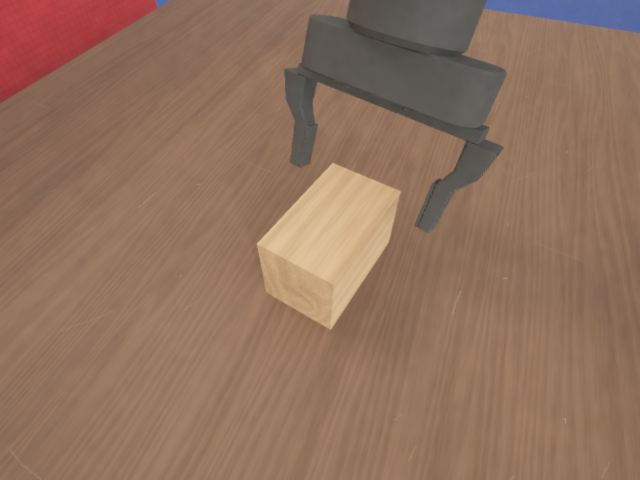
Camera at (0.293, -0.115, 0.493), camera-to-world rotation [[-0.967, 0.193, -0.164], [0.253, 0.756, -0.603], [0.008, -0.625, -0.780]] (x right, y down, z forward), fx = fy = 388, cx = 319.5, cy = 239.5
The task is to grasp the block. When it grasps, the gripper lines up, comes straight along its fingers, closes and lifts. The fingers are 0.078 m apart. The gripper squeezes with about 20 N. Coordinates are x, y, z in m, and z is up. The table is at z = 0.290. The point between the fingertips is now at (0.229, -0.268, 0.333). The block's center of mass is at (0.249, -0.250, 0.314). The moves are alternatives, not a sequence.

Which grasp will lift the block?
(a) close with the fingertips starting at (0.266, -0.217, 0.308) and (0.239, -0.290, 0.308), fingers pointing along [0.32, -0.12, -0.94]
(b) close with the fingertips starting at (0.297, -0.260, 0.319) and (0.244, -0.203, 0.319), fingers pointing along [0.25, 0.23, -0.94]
(b)

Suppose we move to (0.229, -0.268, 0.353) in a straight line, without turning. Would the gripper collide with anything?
No.

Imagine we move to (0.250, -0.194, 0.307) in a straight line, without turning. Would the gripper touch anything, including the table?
Yes.
